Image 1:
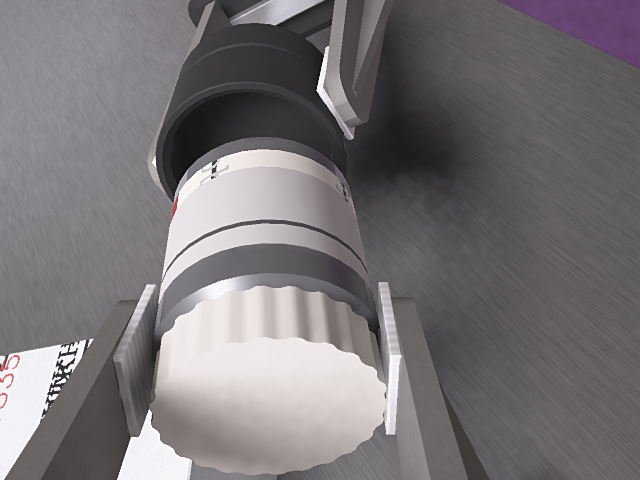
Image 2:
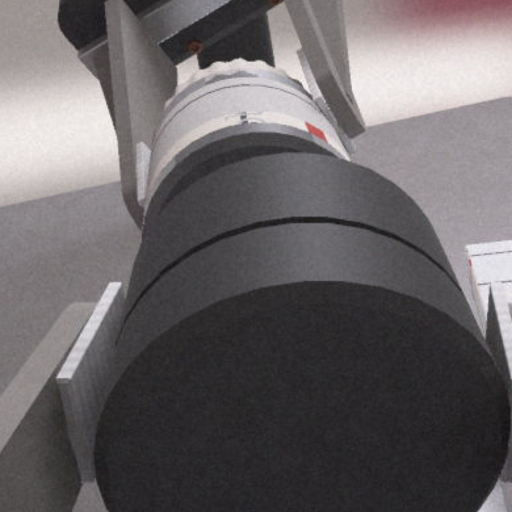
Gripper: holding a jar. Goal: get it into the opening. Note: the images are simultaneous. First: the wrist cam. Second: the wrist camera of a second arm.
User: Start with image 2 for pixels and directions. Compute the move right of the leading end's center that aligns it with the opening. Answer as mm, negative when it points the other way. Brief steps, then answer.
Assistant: Leading end at (262, 246), opening at (293, 297)
Gap along the axis ≈ 21.1 mm
Pushed straight in, it lands at (266, 303)
Its miss has a component of 27.4 px left
Scale that way ≈ 5.64 px/mm
Offset = 27.4 / 5.64 = 4.9 mm
Answer: 4.9
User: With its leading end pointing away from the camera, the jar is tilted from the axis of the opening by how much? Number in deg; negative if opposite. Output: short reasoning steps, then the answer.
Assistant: Leading end at (262, 246)
50 mm back along its center line: (246, 158)
If it were straight, that would be at (257, 151)
The difference has a component of 5.3 px farther from the camera
At about 3.64 px/mm, that's 5.3 / 3.64 = 1.5 mm
Its rear end leans asin(1.5 / 50) = 2° that way, so its leading end points closer to the camera
Answer: -2
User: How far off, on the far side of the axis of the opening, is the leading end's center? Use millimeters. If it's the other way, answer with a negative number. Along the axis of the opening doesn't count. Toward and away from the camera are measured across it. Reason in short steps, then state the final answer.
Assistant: Image 2: leading end at (262, 246), opening at (293, 297)
Image 1: leading end at (264, 209), opening at (252, 169)
Let g be the gap along the axis, d the offset away from image 2's camera, and s the offset to the right in image 2
s ≈ -4.9 mm
In image 2 it looks 10.9 mm out along the axis: 0.54 g - 0.84 d - 0.03 s = 10.9
In image 1 it looks 10.0 mm out along the axis: 0.57 g + 0.65 d + 0.5 s = 10.0
Solving: g = 21.0 mm, d = 0.7 mm
Answer: 0.7
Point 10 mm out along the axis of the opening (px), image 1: (249, 190)
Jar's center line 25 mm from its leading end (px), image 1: (266, 274)
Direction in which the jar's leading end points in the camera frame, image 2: [0.21, 0.44, -0.87]
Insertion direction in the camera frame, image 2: [0.15, 0.47, -0.87]
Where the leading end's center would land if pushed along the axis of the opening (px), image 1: (267, 164)
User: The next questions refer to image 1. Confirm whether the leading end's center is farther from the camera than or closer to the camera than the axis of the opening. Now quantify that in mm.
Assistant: 2.3 mm closer
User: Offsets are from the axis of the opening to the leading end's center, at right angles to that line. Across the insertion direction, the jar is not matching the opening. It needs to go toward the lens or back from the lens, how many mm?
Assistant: Back from the lens, 2.3 mm.
